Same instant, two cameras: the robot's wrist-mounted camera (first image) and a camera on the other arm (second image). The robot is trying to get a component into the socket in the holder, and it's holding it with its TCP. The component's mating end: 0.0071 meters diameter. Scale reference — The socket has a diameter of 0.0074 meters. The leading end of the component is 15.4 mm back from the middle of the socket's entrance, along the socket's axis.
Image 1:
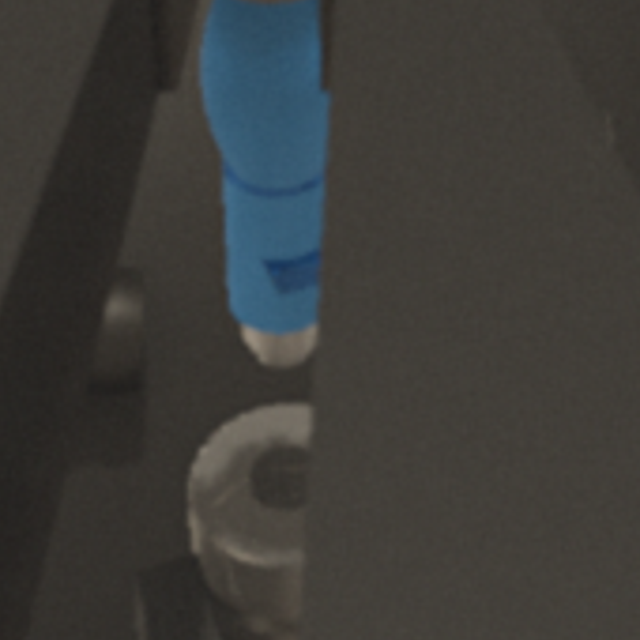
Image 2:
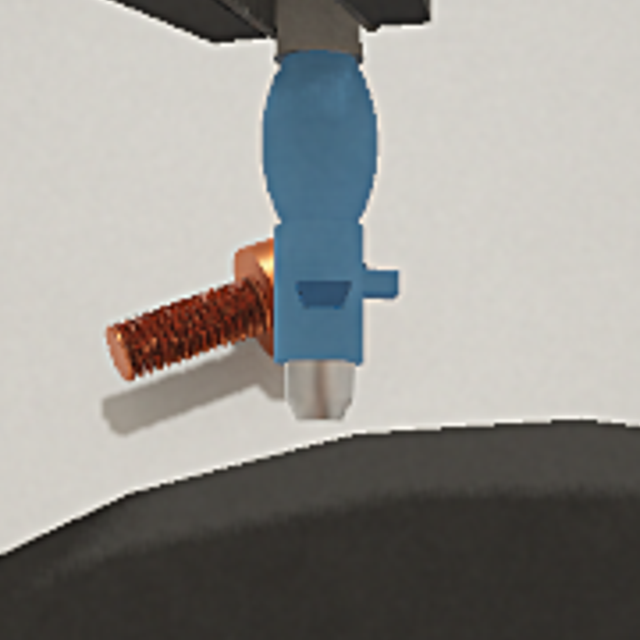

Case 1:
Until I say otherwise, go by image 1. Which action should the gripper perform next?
It's lined up and straight, so guide it straight in.
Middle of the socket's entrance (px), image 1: (287, 477)
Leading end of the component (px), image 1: (283, 348)
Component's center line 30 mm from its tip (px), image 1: (275, 58)
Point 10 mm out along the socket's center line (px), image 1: (284, 394)
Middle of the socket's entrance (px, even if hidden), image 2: (318, 572)
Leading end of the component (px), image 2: (319, 420)
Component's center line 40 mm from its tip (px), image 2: (319, 40)
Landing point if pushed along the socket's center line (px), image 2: (318, 572)
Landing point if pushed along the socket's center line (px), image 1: (287, 477)
